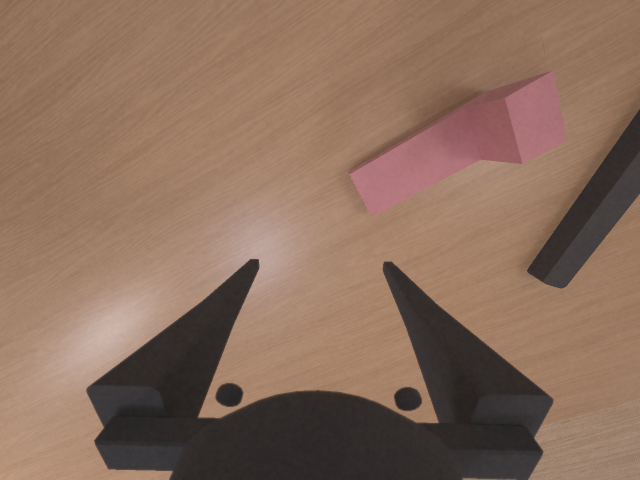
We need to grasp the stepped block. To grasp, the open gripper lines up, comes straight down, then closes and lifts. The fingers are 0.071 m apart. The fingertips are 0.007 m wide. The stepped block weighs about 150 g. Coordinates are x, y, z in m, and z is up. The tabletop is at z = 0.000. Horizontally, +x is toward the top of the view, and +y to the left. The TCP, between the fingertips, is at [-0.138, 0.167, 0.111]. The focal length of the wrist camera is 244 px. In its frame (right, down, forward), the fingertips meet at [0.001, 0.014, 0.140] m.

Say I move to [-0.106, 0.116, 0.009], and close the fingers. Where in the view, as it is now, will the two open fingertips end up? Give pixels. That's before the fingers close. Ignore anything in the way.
[339, 180] and [417, 182]

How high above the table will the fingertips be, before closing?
0.009 m

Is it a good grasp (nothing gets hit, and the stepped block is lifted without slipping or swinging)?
No
